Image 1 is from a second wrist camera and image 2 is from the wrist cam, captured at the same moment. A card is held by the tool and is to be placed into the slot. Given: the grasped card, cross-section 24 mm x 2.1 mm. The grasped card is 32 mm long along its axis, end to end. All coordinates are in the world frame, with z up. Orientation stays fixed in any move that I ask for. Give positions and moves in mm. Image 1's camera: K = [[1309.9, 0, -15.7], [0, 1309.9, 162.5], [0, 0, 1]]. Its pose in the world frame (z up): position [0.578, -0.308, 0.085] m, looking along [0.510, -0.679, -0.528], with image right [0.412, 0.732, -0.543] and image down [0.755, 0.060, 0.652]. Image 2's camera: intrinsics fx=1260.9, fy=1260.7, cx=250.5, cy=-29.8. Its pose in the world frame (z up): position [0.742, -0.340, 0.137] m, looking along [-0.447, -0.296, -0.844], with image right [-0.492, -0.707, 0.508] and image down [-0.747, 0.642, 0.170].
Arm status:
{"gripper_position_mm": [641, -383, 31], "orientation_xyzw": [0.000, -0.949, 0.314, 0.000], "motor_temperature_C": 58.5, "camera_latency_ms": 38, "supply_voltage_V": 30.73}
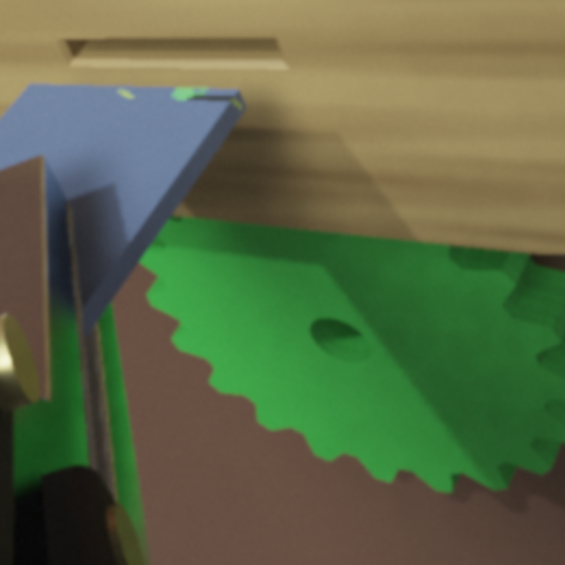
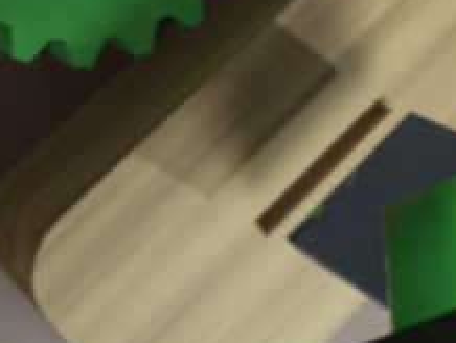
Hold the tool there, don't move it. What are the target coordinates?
[641, -383, 31]
